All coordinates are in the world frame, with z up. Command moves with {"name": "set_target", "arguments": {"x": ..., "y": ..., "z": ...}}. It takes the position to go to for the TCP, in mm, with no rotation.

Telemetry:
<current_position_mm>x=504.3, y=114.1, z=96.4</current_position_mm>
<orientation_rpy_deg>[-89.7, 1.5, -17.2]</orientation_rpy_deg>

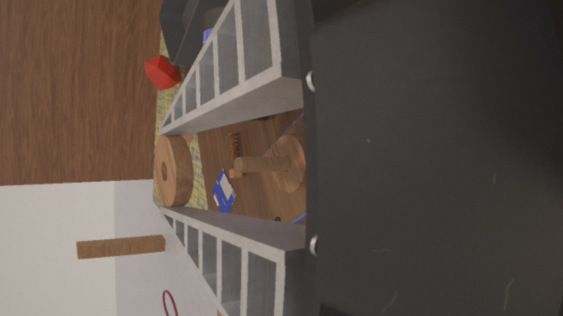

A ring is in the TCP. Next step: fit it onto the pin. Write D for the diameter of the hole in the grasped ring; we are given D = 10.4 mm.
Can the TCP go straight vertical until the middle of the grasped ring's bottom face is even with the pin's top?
{"name": "set_target", "arguments": {"x": 504.3, "y": 114.1, "z": 57.4}}
